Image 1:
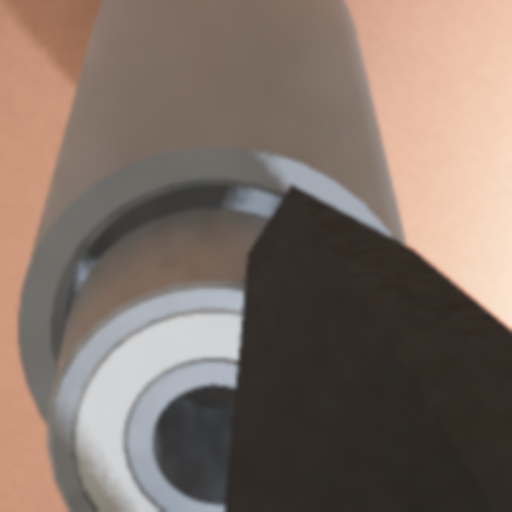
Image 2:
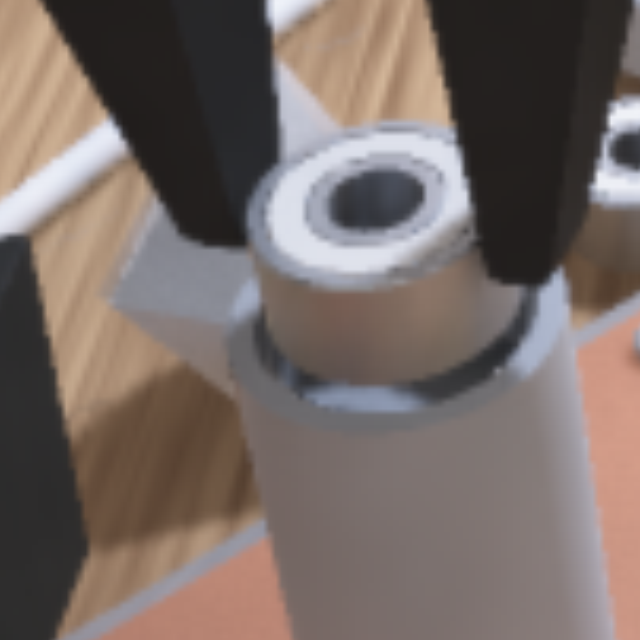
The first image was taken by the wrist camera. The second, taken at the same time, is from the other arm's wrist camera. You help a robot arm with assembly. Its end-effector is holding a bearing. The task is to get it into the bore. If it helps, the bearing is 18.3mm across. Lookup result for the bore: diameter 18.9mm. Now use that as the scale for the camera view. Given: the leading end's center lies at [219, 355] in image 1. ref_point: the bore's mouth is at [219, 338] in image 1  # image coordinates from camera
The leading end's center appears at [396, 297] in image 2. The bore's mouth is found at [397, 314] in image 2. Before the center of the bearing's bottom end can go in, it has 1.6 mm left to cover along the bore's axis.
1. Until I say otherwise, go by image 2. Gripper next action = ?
It's lined up and straight, so slide it straight in.
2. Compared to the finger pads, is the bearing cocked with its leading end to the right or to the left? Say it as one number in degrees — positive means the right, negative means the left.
0
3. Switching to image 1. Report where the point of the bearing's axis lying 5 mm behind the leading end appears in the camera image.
[218, 402]
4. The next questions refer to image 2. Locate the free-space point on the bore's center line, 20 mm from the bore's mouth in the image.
[356, 93]
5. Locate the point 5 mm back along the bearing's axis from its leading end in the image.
[384, 244]
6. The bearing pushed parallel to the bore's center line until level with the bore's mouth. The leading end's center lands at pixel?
[399, 314]
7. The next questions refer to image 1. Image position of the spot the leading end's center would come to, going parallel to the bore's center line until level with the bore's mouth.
[219, 340]
